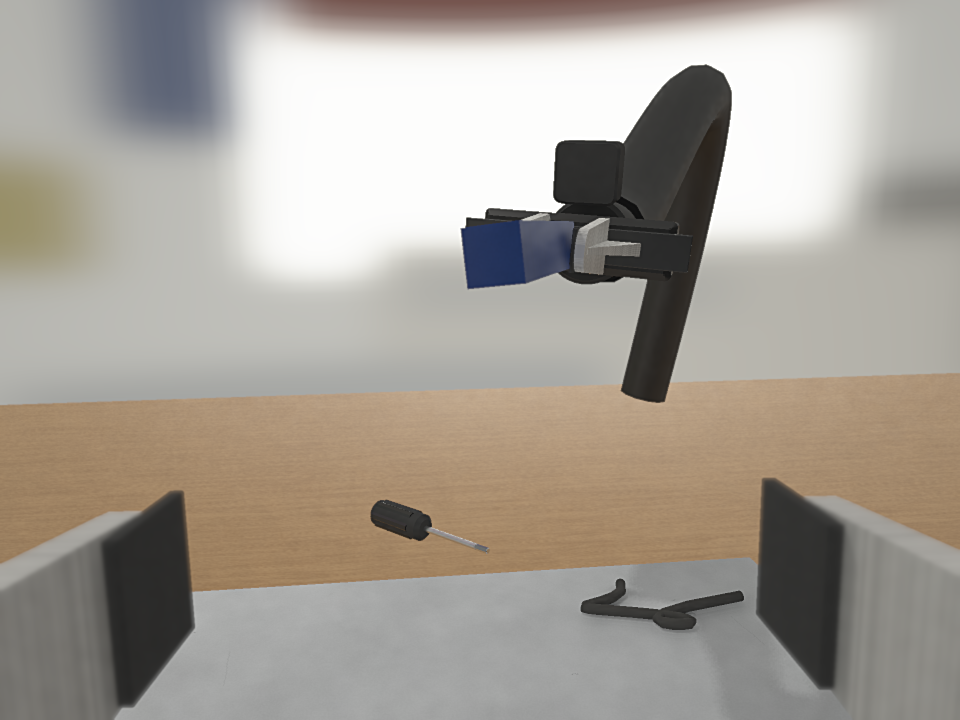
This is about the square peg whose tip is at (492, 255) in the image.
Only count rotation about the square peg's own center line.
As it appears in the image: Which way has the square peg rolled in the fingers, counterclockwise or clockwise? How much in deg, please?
counterclockwise, 12°
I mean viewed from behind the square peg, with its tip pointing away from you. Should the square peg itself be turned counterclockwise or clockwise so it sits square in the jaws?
counterclockwise
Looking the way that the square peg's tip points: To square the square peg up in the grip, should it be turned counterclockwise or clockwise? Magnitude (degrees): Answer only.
counterclockwise, 12°
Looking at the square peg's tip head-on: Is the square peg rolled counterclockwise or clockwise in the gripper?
counterclockwise
